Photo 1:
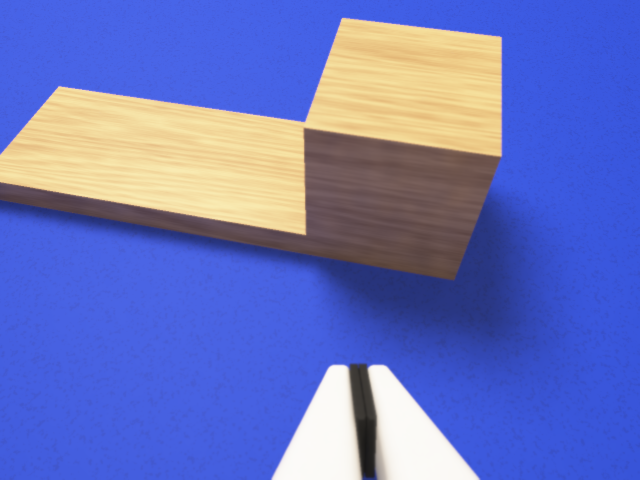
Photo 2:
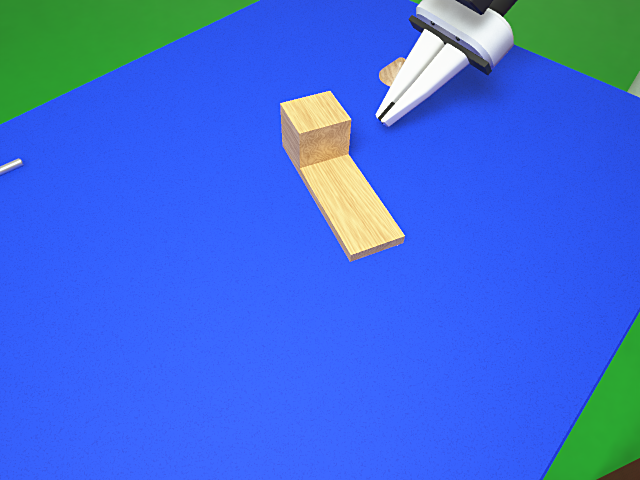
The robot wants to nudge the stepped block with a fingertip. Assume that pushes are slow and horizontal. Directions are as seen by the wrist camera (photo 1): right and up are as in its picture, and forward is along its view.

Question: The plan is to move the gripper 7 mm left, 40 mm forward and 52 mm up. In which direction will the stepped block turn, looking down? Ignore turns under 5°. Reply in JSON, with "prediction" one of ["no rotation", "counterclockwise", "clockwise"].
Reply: {"prediction": "no rotation"}

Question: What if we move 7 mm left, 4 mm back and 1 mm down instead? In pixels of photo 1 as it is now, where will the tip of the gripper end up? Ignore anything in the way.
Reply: (329, 401)
